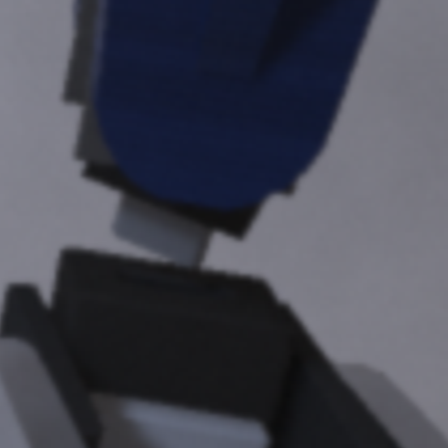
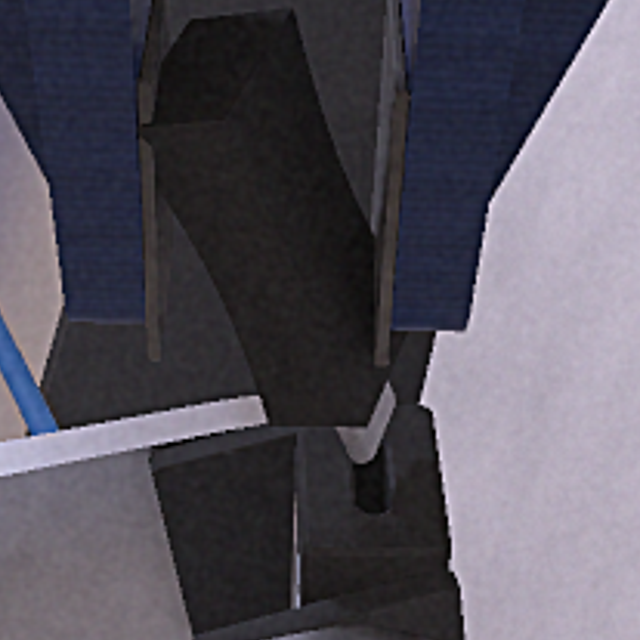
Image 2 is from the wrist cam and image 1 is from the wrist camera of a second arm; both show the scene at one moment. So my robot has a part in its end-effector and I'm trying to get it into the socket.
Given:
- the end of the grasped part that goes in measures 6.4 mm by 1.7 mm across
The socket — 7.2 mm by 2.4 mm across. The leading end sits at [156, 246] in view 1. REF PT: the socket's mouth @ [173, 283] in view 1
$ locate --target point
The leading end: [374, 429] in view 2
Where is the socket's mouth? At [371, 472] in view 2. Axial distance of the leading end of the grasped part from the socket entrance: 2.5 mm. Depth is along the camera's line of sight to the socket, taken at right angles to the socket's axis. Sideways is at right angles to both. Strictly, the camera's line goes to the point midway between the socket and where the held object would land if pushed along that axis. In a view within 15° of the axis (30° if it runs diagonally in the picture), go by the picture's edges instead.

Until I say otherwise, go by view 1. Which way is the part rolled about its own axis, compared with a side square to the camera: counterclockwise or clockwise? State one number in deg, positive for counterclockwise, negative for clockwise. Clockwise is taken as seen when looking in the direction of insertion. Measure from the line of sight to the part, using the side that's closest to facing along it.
-9

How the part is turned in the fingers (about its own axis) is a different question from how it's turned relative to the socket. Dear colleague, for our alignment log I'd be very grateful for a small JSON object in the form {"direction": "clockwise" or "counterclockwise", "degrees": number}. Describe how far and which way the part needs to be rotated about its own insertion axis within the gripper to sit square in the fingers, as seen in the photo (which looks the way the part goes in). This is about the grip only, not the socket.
{"direction": "counterclockwise", "degrees": 20}

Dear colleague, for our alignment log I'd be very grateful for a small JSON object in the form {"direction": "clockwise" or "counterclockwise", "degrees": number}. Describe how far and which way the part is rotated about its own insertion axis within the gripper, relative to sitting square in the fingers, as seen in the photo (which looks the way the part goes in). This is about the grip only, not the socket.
{"direction": "clockwise", "degrees": 20}

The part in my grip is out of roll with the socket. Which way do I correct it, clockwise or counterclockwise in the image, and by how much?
Counterclockwise, by 23°.

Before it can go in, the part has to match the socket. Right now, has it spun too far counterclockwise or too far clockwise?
clockwise

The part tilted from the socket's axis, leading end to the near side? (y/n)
no

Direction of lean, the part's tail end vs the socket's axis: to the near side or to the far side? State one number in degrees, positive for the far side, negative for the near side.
-21

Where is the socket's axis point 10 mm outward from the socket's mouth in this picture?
[202, 149]

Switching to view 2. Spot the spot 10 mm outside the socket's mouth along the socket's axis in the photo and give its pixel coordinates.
[380, 360]

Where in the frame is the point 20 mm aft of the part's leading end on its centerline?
[270, 204]

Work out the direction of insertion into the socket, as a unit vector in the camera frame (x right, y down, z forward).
[-0.07, 0.80, 0.60]

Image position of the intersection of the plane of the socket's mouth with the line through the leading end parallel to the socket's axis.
[372, 456]

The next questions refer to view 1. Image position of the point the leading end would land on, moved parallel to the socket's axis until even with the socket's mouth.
[149, 279]
